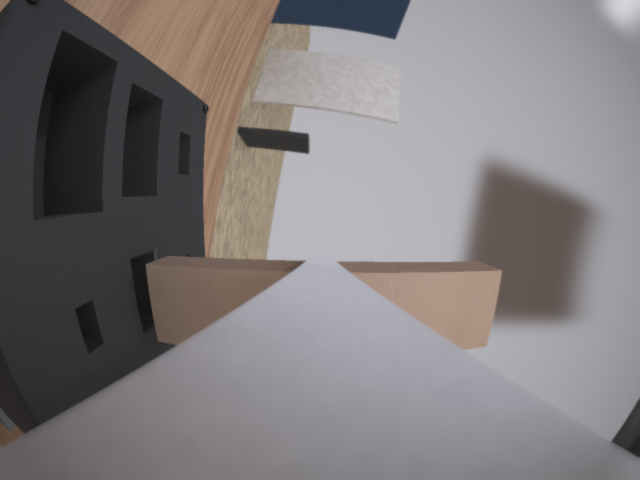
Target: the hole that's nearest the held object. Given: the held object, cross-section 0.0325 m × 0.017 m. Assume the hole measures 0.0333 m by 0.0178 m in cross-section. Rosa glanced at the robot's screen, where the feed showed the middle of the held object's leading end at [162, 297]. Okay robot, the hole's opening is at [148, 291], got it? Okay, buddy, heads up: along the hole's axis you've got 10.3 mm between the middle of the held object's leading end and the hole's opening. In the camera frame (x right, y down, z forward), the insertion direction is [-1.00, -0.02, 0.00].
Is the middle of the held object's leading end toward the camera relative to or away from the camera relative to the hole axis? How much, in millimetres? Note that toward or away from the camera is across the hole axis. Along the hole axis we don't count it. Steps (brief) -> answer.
Tip at [162, 297], hole at [148, 291]
Gap along the axis ≈ 10.3 mm
Pushed straight in, it lands at [143, 295]
Its miss has a component of 4.9 px toward the camera
Scale that way ≈ 1.29 px/mm
Offset = 4.9 / 1.29 = 3.8 mm
So: 3.8 mm toward
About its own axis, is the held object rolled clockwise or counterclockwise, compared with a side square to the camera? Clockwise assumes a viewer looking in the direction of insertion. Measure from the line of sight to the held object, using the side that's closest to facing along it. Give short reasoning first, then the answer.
Across its tip, its midline runs from [157, 259] to [168, 332]
Square to the camera, that would run from [165, 259] to [160, 336]
So it's rolled about 23° counterclockwise
So: Counterclockwise
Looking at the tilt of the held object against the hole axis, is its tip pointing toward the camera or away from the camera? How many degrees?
0°
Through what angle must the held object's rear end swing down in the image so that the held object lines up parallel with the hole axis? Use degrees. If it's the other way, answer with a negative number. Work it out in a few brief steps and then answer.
Tip at [162, 297]
50 mm back along its center line: [277, 307]
If it were straight, that would be at [277, 307]
The difference has a component of 0.0 px up in the image
At about 2.68 px/mm, that's 0.0 / 2.68 = 0.0 mm
Its rear end leans asin(0.0 / 50) = 0° that way
So: 0
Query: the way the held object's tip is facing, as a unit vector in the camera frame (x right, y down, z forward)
[-1.00, -0.02, 0.00]
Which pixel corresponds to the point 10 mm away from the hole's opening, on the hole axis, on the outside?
[166, 293]
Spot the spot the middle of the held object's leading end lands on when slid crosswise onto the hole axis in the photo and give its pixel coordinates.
[167, 293]
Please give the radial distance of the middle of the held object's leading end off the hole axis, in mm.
4.3
